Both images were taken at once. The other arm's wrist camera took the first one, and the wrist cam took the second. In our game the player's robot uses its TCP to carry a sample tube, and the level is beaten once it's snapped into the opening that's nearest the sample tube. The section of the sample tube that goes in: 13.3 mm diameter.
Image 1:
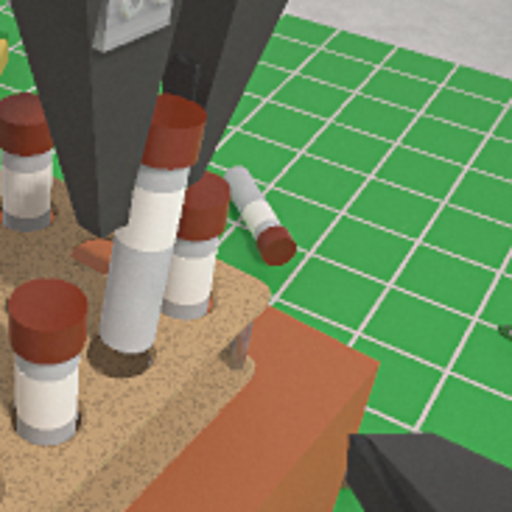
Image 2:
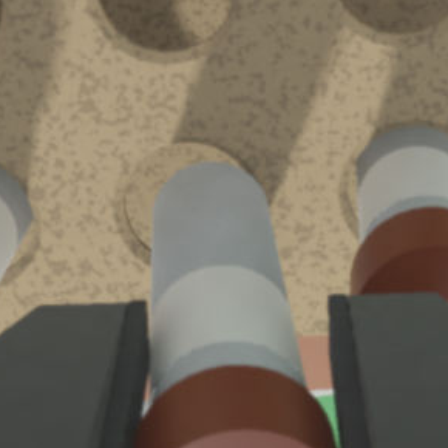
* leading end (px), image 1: (126, 337)
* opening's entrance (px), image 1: (119, 351)
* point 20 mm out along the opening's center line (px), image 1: (124, 288)
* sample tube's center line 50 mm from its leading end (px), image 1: (160, 151)
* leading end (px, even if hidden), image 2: (210, 213)
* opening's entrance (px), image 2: (188, 208)
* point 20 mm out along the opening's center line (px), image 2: (168, 282)
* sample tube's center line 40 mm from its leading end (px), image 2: (227, 390)
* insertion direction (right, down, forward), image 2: [0.04, -0.27, 0.96]
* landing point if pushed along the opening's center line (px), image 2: (212, 205)
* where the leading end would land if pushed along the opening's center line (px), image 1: (125, 345)
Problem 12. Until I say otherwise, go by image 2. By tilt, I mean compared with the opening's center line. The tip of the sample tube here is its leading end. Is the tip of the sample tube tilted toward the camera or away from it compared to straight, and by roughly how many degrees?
Away from the camera, 2°
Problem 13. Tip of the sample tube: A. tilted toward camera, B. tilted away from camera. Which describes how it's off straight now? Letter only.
B
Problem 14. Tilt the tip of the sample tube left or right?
Right
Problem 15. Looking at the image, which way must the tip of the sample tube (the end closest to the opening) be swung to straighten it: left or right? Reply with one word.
right
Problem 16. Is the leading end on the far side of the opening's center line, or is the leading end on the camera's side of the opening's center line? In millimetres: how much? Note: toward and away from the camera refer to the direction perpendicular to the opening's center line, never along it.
camera's side, 1 mm
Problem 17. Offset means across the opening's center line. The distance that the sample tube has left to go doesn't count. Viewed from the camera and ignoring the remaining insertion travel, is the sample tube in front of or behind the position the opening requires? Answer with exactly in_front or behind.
in_front
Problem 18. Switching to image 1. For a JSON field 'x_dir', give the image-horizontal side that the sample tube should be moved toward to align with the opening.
left
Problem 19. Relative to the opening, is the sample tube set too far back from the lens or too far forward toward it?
Too far back from the lens, 2 mm.
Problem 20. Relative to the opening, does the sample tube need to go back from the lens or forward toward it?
Forward toward the lens, 2 mm.
